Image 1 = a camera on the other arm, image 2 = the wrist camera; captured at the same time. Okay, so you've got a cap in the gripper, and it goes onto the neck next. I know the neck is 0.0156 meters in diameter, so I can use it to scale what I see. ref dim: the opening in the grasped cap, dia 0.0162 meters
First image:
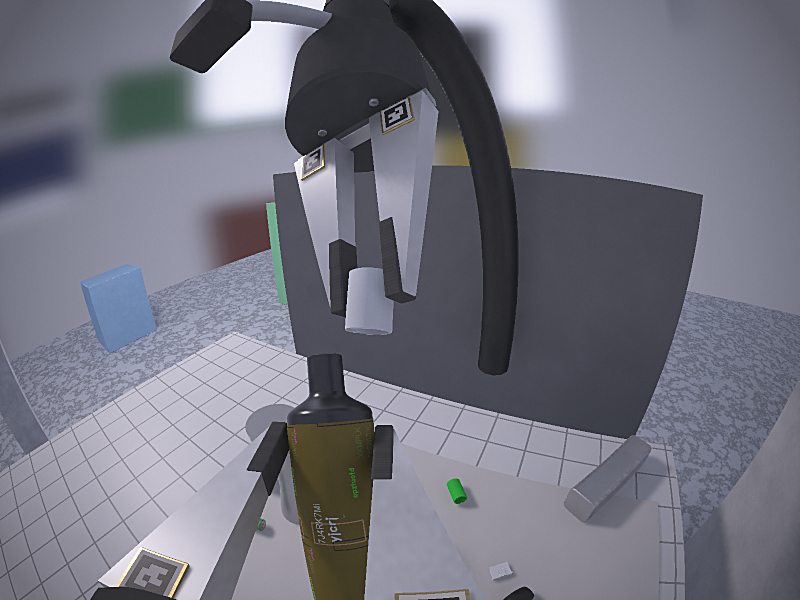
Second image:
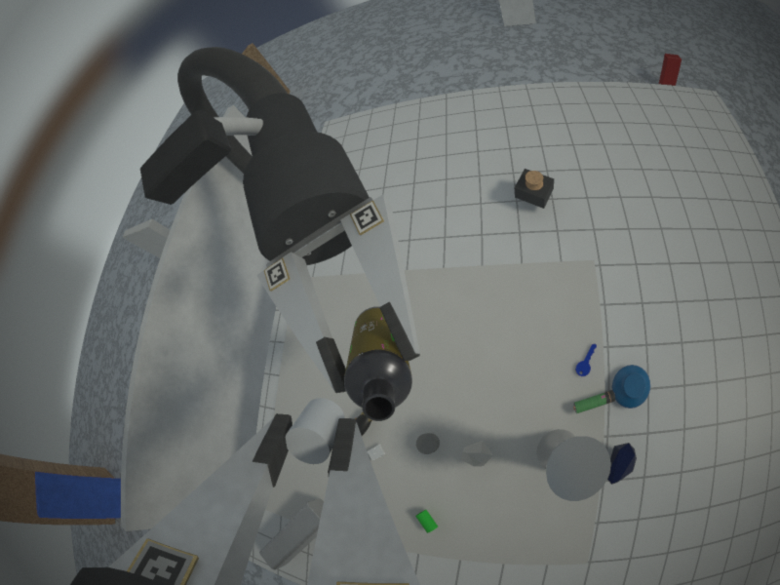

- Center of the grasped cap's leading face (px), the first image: (368, 331)
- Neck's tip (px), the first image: (324, 356)
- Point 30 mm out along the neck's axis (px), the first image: (320, 292)
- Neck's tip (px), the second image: (378, 408)
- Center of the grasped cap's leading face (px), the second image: (325, 415)
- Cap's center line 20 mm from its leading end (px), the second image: (310, 441)
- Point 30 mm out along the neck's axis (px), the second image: (379, 448)
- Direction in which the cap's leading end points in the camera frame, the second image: [0.15, -0.22, 0.96]
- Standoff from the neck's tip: 6 mm
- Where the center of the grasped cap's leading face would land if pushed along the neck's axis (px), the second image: (326, 408)
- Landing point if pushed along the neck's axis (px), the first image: (370, 346)

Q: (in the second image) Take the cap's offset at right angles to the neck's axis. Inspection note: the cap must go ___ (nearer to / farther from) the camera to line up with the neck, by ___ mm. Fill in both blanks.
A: Nearer to, 4 mm

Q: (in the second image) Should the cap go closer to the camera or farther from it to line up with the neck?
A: Closer

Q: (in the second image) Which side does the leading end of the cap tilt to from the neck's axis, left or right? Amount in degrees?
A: Right, 10°

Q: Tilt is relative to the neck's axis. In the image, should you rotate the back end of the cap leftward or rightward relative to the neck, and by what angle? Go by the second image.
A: Rightward, 10°
